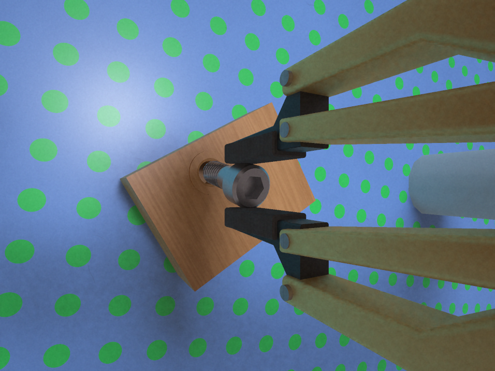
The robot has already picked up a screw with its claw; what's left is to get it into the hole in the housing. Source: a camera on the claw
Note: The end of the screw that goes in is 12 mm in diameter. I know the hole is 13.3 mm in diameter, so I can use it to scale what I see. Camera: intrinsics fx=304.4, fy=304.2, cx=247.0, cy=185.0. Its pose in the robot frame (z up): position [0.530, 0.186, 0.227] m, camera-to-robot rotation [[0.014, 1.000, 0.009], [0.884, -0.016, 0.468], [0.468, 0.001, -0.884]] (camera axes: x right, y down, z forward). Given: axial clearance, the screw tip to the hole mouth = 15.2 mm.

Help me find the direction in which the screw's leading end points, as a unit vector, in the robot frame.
[-0.21, -0.09, -0.97]
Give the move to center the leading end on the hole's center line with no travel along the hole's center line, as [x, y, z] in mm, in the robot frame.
[-0.3, 4.8, 0.0]
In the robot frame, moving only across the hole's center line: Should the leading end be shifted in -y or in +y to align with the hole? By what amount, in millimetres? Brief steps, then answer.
Move down in the image ≈ 0.1 mm, along [1.00, 0.10, 0.00]
Move away from the camera ≈ 4.8 mm, along [-0.10, 1.00, 0.00]
y: 0.1 × 0.1 + 4.8 × 1.0 = 4.8 mm
Answer: 4.8 mm +y
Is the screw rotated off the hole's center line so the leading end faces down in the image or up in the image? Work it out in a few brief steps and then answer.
Leading end at [212, 172]
30 mm back along its center line: [244, 184]
If it were straight, that would be at [239, 169]
The difference has a component of 15.7 px down in the image
At about 2.37 px/mm, that's 15.7 / 2.37 = 6.6 mm
Its back end leans asin(6.6 / 30) = 13° that way, so its leading end points up in the image
Answer: Up
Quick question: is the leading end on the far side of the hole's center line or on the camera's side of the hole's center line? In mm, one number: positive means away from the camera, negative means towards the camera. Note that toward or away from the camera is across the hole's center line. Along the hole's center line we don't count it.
-4.8
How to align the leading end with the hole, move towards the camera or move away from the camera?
Away
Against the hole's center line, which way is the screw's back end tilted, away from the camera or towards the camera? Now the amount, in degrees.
4 deg away
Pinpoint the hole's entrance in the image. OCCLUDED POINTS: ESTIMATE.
[210, 172]
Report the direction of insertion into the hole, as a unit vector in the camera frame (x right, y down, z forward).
[-0.47, 0.00, 0.88]
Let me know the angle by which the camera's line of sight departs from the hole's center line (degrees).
21
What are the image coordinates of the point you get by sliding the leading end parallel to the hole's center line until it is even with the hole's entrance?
[202, 173]
